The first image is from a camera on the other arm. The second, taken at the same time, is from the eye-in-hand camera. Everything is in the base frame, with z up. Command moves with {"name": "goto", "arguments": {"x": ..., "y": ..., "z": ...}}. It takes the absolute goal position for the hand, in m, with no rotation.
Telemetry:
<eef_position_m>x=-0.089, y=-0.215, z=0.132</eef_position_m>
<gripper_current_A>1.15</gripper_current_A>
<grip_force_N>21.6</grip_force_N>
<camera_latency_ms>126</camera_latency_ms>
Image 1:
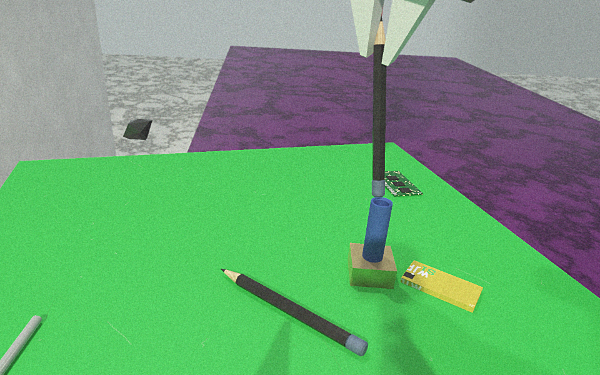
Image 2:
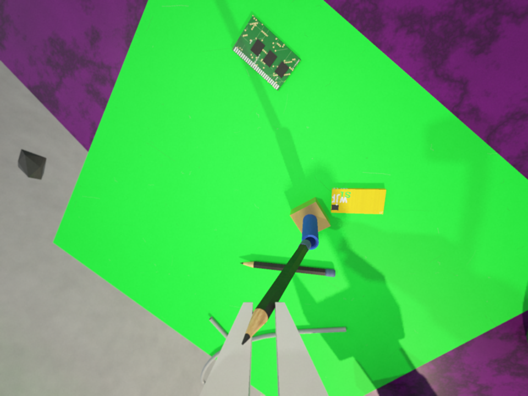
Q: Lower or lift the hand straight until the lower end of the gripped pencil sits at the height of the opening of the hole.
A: {"name": "goto", "arguments": {"x": -0.089, "y": -0.215, "z": 0.129}}
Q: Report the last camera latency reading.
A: 126 ms
